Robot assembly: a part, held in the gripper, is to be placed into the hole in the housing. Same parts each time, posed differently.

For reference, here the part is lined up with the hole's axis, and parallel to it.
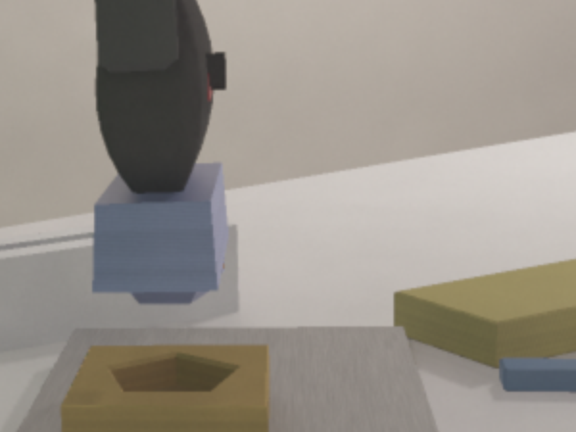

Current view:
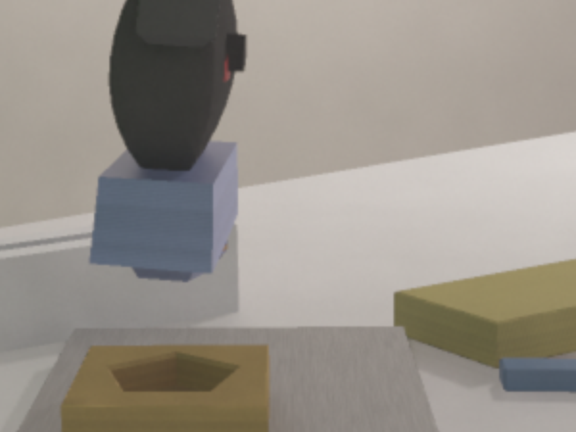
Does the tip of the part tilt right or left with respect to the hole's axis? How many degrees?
Left, 4.8 degrees
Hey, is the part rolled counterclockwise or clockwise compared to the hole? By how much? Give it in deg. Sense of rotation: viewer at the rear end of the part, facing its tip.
Clockwise, 3.4 degrees
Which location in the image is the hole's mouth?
(170, 372)

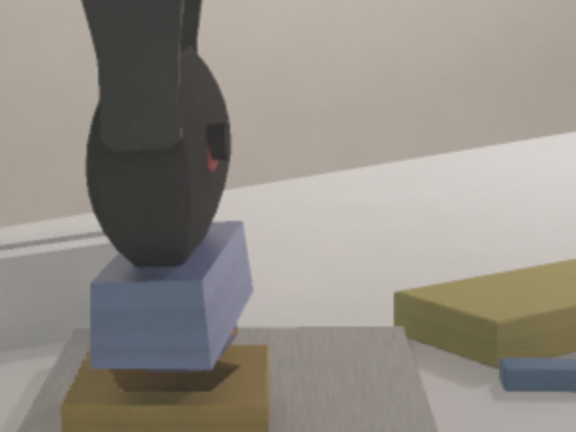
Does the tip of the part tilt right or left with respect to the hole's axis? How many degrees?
Right, 2.6 degrees
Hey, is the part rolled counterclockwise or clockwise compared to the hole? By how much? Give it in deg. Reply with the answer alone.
Clockwise, 7.5 degrees
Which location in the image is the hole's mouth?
(170, 372)

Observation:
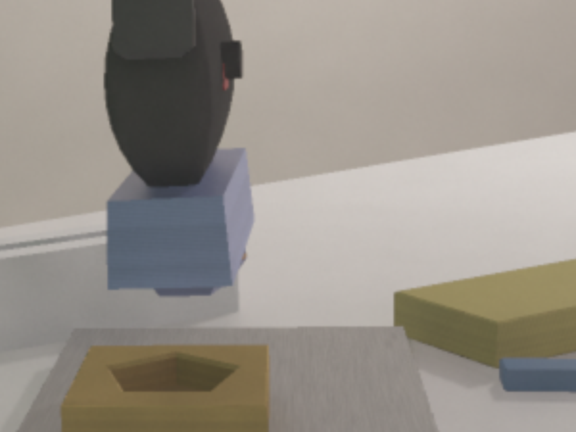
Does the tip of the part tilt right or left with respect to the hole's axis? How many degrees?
Right, 1.9 degrees
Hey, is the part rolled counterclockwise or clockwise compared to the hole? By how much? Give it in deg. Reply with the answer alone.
Clockwise, 3.5 degrees
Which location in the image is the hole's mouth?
(170, 372)

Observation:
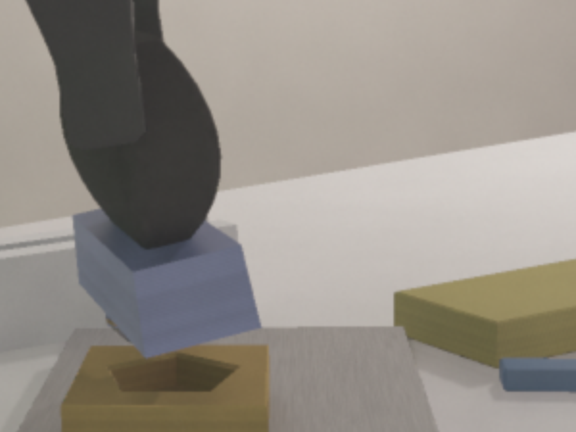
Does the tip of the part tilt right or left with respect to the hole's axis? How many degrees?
Right, 6.7 degrees
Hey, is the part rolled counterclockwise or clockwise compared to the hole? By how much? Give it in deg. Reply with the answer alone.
Counterclockwise, 22.4 degrees
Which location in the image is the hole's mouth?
(170, 372)

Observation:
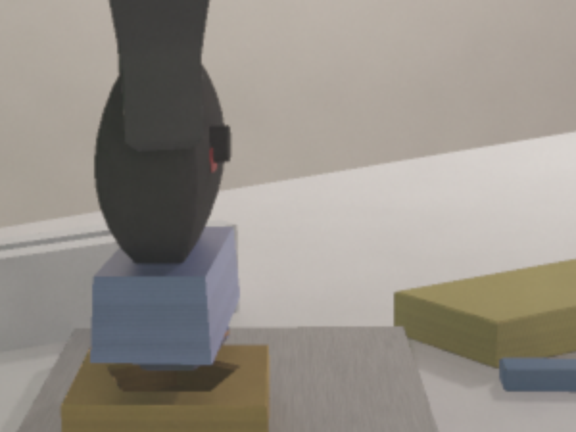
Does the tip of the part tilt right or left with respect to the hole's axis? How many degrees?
0.0 degrees
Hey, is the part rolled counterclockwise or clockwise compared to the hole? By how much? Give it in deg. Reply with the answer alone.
Clockwise, 4.2 degrees
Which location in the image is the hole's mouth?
(170, 372)

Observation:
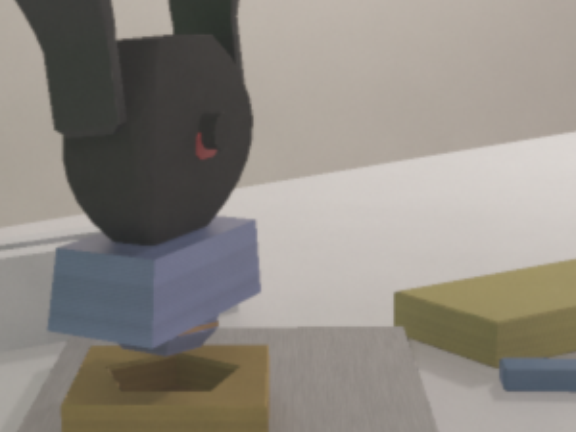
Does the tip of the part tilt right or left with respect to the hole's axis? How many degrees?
Left, 3.2 degrees
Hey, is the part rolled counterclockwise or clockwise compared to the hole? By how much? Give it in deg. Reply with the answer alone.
Clockwise, 22.1 degrees
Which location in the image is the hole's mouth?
(170, 372)

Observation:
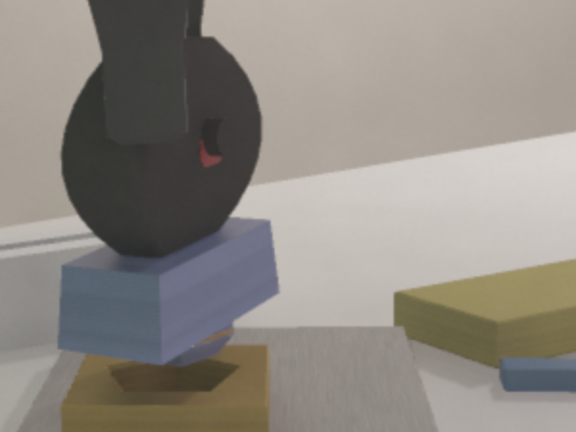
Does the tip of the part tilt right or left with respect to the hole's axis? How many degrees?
Right, 0.2 degrees
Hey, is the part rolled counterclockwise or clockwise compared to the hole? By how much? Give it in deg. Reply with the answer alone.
Clockwise, 24.5 degrees
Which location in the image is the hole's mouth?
(170, 372)
